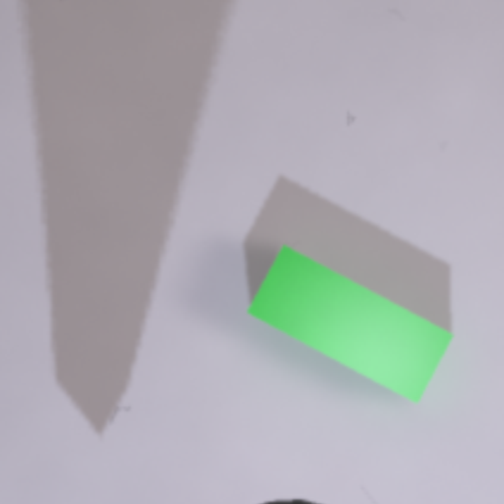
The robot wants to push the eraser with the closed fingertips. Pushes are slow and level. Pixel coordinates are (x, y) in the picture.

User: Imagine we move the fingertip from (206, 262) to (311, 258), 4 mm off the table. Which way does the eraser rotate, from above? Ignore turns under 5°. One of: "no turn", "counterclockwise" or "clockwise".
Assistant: clockwise
